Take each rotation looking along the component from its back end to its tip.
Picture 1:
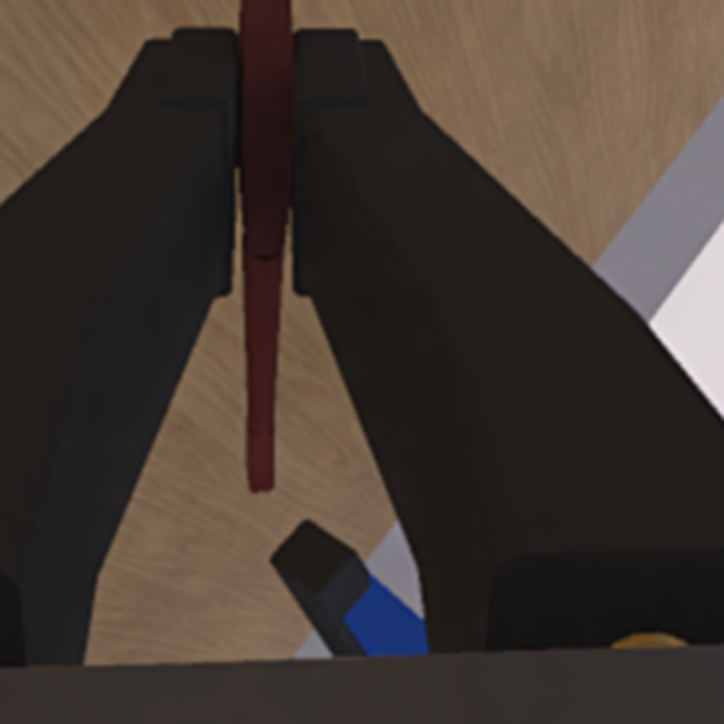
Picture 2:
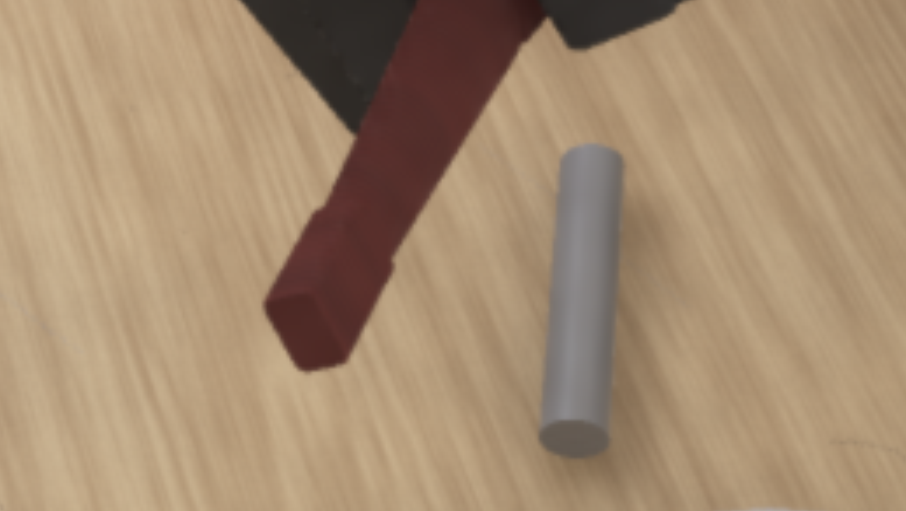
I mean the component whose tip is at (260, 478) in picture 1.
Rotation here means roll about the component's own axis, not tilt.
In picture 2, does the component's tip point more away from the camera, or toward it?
toward
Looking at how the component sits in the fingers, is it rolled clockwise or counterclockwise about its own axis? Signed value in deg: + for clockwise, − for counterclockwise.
-6.6
